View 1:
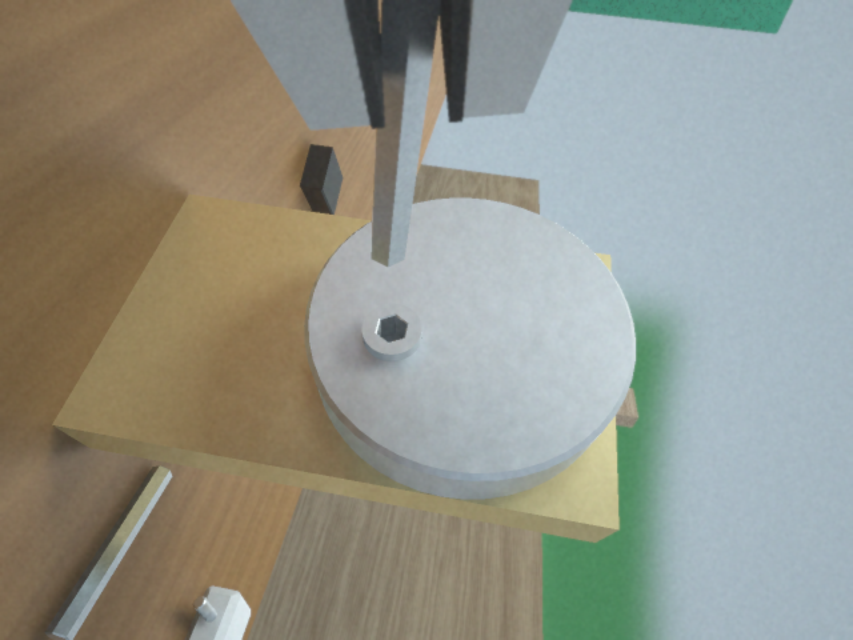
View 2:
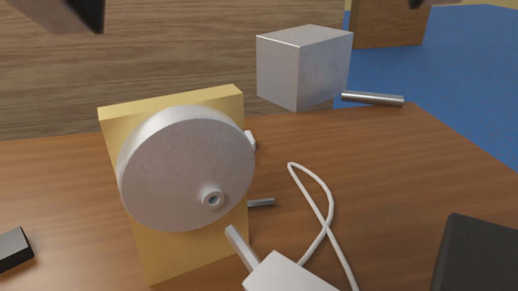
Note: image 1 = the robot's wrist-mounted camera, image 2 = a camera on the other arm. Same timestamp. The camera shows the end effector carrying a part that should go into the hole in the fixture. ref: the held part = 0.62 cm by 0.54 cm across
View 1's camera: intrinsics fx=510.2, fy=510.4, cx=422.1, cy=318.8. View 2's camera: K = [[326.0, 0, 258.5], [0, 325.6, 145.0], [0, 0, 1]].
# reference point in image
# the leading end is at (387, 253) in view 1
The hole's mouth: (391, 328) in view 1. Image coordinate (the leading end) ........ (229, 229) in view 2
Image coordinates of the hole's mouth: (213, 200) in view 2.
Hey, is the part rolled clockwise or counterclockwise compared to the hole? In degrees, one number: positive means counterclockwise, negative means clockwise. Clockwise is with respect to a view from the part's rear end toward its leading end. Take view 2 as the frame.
12.9
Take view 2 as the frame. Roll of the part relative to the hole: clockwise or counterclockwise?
Counterclockwise
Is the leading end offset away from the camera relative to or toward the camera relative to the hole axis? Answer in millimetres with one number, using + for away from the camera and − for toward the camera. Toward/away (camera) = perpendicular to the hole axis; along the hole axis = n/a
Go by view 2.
0.0
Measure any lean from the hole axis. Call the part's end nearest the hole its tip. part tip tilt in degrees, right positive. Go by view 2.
-3.8
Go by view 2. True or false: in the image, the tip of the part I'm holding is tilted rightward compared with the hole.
False
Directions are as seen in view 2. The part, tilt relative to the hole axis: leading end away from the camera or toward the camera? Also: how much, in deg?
Away, 5.0°
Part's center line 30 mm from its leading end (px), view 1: (401, 95)
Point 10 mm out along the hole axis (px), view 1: (390, 300)
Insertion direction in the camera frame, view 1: [-0.02, 0.54, 0.84]
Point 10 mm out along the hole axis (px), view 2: (220, 212)
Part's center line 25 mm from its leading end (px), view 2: (252, 263)
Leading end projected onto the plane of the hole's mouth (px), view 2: (213, 200)
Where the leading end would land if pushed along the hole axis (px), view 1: (392, 328)
